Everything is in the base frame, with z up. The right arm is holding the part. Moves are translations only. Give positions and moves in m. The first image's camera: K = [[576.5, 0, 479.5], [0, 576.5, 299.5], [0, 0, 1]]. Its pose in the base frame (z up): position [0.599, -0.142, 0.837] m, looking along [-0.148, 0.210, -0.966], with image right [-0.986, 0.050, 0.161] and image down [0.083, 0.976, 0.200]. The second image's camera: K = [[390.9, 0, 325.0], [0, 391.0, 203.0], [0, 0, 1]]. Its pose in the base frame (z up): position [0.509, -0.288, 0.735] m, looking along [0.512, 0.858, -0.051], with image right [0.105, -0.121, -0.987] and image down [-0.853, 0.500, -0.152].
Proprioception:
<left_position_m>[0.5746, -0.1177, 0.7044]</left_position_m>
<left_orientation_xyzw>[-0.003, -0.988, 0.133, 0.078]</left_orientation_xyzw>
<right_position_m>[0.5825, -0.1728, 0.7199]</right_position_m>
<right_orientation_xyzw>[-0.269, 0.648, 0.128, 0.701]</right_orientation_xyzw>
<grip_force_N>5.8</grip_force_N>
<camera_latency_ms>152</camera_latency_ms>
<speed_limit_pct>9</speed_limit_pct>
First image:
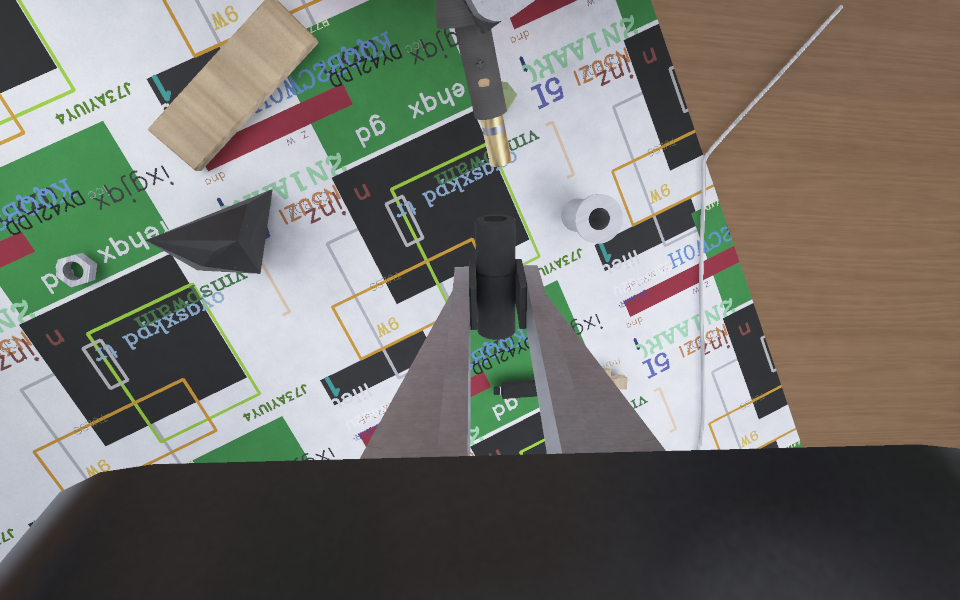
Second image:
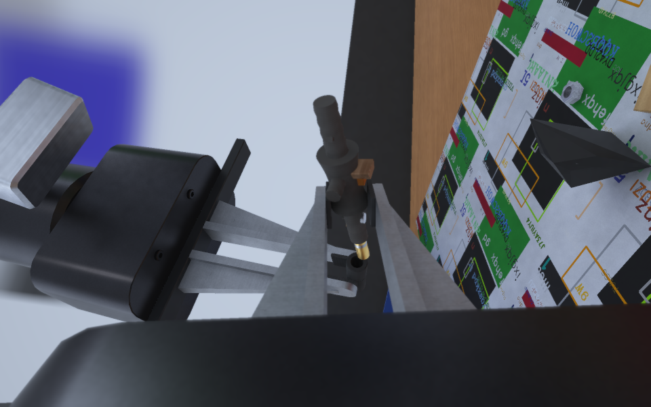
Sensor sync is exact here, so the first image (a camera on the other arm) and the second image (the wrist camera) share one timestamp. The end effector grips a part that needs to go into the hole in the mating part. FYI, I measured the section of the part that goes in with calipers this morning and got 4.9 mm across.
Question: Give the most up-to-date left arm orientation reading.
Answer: [-0.003, -0.988, 0.133, 0.078]
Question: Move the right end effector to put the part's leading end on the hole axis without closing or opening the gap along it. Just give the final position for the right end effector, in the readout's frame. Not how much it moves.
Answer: [0.5845, -0.1724, 0.7224]
